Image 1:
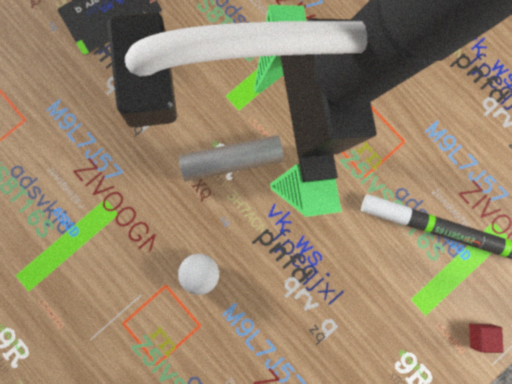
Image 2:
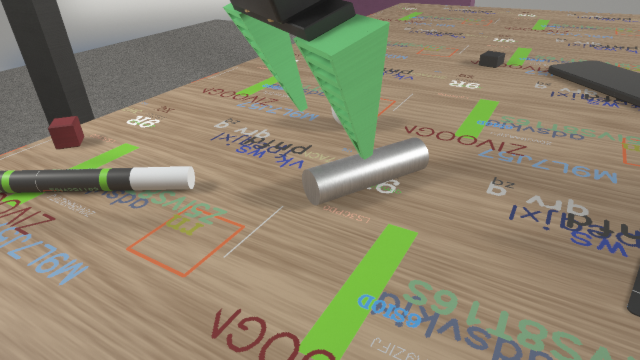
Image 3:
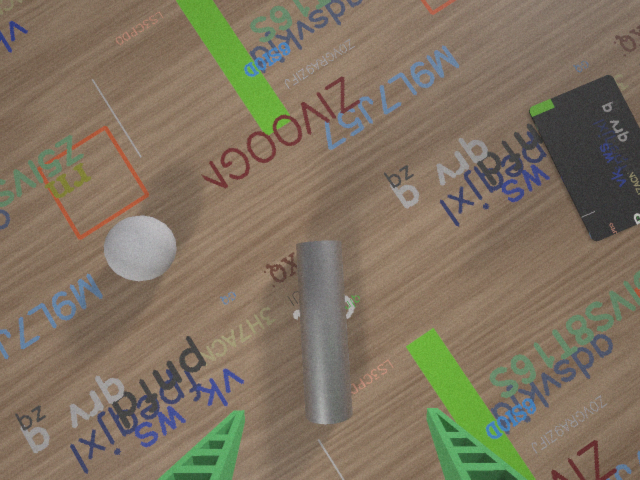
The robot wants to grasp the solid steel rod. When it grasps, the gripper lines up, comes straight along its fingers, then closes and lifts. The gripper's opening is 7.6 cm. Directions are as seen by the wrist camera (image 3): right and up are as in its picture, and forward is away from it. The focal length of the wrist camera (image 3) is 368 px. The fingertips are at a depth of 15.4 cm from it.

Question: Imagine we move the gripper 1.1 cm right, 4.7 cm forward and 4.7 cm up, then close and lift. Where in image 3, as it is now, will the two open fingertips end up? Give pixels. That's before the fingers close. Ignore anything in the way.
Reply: (281, 289) and (421, 287)

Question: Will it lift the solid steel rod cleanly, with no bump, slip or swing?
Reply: Yes

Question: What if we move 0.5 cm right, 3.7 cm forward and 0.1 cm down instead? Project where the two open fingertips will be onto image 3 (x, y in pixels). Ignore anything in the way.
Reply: (267, 384) and (414, 382)

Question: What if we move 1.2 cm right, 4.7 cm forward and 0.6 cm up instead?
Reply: (284, 364) and (424, 362)

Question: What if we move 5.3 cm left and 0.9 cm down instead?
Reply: (118, 436) and (299, 434)

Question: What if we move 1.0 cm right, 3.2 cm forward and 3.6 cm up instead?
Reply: (278, 315) and (429, 313)

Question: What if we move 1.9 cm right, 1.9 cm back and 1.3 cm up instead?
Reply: (287, 405) and (495, 403)
